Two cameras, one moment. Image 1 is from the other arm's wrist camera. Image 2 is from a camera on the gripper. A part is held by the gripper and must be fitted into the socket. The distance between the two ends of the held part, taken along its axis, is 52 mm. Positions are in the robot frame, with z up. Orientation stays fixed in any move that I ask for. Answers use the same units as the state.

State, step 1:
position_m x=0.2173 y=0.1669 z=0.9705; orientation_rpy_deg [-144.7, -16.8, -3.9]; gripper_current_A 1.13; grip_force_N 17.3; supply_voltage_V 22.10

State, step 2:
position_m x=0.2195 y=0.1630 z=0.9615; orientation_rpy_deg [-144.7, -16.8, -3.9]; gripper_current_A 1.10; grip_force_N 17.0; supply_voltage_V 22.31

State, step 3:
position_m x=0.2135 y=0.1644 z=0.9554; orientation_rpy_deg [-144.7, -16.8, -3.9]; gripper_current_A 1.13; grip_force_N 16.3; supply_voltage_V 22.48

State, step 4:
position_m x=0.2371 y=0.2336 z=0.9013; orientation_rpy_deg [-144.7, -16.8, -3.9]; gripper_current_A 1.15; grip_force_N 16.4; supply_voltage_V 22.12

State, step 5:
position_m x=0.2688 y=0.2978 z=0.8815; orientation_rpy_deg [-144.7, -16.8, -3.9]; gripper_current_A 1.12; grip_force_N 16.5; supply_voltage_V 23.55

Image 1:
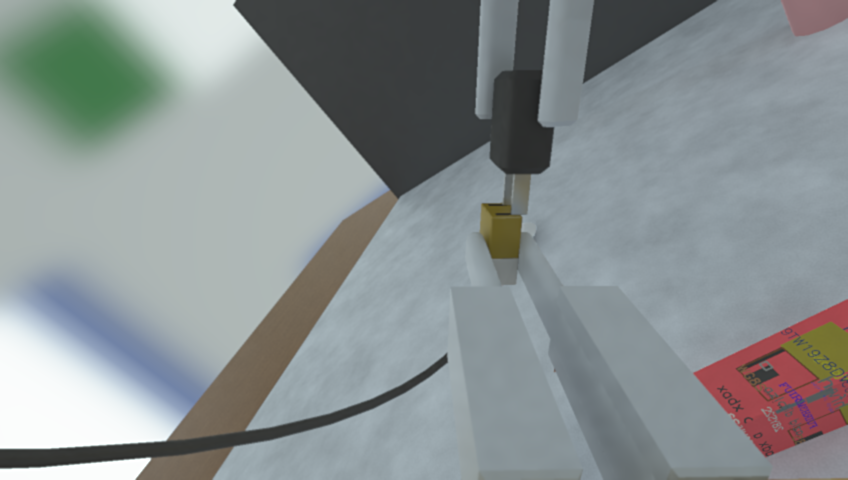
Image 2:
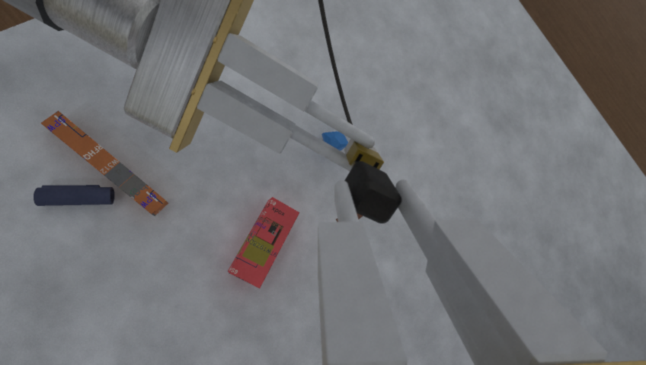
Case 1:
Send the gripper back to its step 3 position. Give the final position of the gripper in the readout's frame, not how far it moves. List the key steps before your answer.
Now at x=0.2688 y=0.2978 z=0.8815
Move by x=-0.0553 y=-0.1334 z=0.0739
x: 0.2688 - 0.0553 = 0.2135
y: 0.2978 - 0.1334 = 0.1644
z: 0.8815 + 0.0739 = 0.9554
Answer: x=0.2135 y=0.1644 z=0.9554
